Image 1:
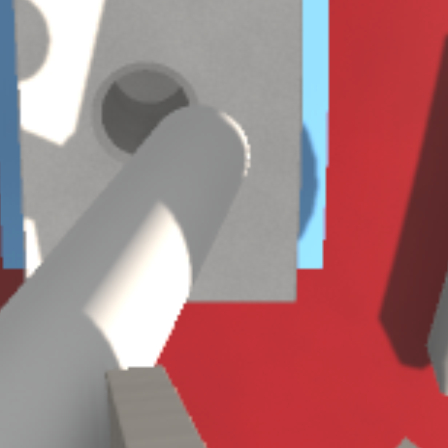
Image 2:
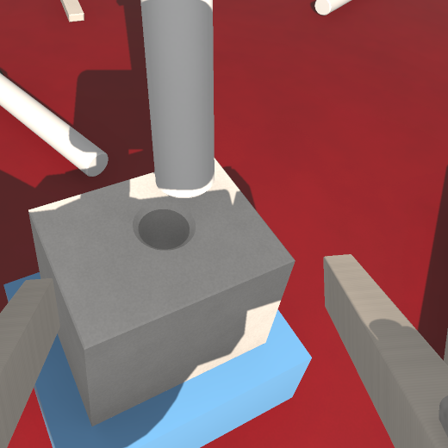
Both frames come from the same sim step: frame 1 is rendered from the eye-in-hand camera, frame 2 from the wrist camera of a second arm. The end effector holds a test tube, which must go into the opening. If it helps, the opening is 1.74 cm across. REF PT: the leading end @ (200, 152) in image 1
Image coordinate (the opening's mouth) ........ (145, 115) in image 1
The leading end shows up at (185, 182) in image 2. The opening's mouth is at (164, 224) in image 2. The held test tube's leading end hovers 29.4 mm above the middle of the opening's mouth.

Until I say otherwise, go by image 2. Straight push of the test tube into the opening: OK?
No. Swing the test tube's rear end 7 degrees right and 9 degrees towards the camera, pivoting on its leading end. Shift the test tube 5.2 mm left and 8.1 mm away from the camera. Then guide it straight in.
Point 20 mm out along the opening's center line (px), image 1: (143, 141)
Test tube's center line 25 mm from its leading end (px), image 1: (170, 199)
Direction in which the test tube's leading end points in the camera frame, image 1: [0.36, -0.27, 0.89]
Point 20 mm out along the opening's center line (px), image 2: (167, 183)
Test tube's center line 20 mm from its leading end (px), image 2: (182, 121)
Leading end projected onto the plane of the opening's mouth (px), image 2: (178, 245)
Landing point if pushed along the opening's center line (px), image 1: (195, 113)
